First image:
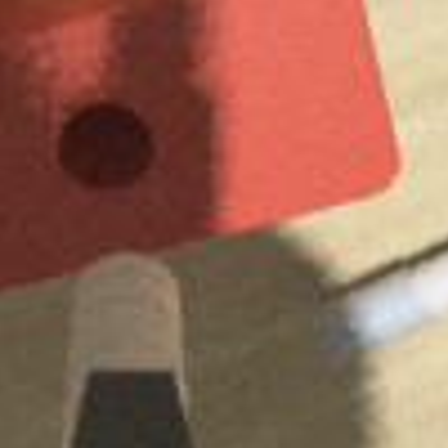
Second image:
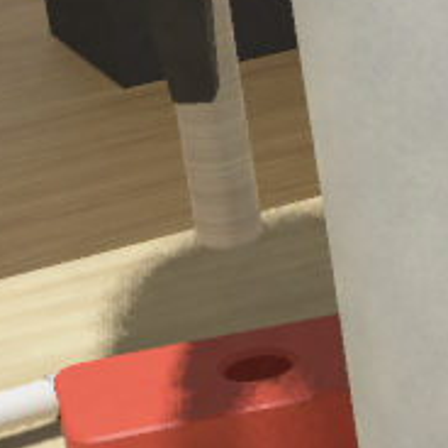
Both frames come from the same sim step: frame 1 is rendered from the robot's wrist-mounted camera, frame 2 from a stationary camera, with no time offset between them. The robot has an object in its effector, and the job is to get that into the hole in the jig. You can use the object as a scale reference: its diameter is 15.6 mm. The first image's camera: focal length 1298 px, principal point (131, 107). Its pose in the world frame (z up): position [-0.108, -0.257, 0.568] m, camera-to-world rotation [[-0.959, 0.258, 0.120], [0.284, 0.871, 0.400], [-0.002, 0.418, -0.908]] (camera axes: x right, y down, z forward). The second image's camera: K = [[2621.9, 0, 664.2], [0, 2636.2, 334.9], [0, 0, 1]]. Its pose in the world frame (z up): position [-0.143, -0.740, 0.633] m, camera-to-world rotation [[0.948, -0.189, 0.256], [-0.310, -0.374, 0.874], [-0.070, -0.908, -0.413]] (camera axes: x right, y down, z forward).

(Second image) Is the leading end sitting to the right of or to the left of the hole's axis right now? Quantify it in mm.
left, 2 mm
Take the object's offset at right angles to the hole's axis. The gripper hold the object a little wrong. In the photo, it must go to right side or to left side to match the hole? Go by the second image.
Right side
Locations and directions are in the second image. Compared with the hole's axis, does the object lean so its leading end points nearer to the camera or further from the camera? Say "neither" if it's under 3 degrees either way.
neither
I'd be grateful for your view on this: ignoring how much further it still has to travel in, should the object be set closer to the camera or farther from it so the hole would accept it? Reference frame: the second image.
closer
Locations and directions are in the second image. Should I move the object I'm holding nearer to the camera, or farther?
I should move it nearer.
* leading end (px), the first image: (126, 299)
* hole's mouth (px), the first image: (105, 152)
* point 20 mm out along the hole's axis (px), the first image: (102, 211)
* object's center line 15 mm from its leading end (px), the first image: (126, 356)
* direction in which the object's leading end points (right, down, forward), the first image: [0.00, -0.39, 0.92]
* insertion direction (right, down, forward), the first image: [0.00, -0.42, 0.91]
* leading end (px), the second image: (230, 234)
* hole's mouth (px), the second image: (257, 364)
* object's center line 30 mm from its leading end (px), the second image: (211, 116)
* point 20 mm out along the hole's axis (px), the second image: (246, 286)
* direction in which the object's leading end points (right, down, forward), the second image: [0.07, 0.89, 0.44]
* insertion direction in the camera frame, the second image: [0.07, 0.91, 0.41]
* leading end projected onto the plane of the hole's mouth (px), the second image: (247, 348)
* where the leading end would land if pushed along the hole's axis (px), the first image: (127, 202)
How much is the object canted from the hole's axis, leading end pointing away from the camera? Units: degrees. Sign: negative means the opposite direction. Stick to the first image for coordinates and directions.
2
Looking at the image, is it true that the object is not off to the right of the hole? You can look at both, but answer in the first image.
No
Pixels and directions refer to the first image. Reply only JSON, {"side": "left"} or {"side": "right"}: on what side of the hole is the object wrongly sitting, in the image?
{"side": "right"}
